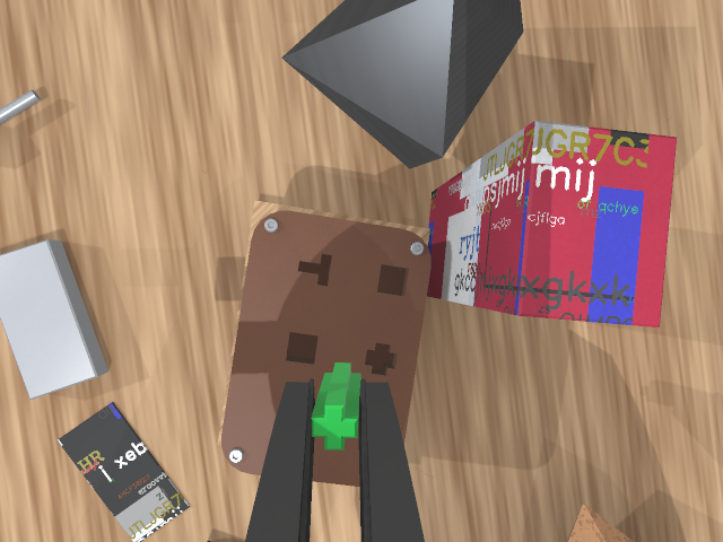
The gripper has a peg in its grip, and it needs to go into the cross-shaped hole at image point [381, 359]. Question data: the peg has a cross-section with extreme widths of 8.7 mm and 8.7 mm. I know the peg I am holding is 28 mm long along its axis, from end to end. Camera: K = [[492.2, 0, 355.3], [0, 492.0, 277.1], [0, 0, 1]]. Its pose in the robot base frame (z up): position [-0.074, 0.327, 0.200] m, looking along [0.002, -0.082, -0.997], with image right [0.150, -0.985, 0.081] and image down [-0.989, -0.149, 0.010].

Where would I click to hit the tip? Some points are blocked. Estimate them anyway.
(342, 379)

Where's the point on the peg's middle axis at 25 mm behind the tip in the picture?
(335, 421)

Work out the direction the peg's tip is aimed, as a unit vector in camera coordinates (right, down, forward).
[0.03, -0.12, 0.99]

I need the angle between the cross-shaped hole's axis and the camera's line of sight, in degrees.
12.5°

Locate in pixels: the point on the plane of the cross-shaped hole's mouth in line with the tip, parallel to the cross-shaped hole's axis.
(336, 354)

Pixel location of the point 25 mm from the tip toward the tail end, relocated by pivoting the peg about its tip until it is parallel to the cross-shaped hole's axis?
(350, 407)

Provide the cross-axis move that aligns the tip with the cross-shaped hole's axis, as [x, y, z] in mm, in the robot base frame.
[0.4, -14.3, 0.0]

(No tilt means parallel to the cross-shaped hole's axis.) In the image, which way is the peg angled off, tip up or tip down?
Tip up

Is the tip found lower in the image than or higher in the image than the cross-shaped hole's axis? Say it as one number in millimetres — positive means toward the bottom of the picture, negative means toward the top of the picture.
-1.8

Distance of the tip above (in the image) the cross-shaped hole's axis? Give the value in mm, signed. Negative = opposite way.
+1.8

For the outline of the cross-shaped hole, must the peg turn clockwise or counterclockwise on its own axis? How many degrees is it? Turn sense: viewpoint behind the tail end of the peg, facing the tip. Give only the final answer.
clockwise, 8.1°

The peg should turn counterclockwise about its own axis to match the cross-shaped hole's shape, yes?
no

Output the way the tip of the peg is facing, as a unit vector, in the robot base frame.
[0.12, -0.09, -0.99]

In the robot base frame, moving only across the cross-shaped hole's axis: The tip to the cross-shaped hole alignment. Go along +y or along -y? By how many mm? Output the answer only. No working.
-y, 14.3 mm

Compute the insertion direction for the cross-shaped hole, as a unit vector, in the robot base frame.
[0.00, 0.00, -1.00]

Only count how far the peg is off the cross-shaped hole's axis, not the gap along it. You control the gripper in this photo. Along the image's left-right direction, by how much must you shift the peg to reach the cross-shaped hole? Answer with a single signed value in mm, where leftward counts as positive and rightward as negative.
-14.2 mm

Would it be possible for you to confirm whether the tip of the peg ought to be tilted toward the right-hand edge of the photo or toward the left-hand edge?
It ought to be tilted toward the left-hand edge.

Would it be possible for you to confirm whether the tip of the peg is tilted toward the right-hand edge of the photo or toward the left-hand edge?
It is tilted toward the right-hand edge.
